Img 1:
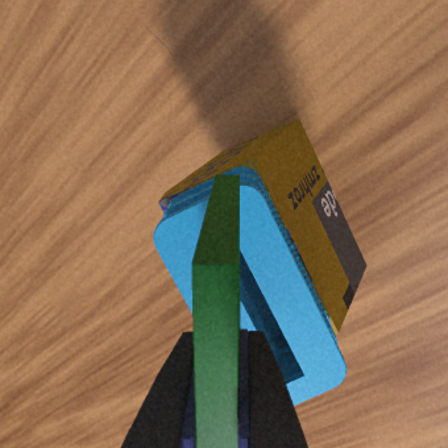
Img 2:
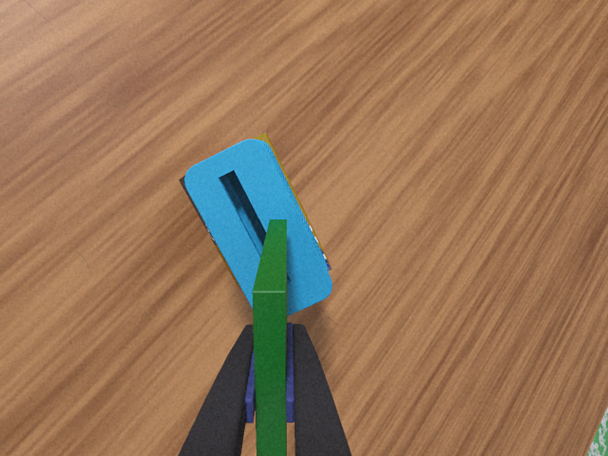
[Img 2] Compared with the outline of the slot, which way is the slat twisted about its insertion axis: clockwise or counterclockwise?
It's twisted clockwise.
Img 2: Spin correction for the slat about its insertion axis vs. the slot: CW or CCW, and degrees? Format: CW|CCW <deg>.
CCW 26
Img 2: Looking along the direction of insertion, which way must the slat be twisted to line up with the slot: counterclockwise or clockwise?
counterclockwise
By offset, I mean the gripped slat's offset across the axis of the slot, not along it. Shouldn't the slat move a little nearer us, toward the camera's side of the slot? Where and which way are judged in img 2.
Yes
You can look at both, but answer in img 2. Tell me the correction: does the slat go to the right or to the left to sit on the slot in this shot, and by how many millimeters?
To the left, 12.4 millimeters
